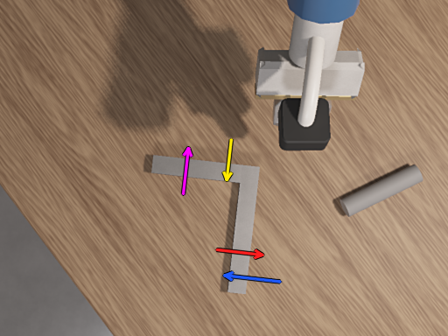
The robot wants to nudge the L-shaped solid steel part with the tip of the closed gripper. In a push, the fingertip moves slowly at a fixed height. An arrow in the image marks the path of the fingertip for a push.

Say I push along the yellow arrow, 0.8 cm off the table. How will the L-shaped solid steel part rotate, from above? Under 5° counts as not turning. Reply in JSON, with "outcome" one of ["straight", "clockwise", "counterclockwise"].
{"outcome": "straight"}
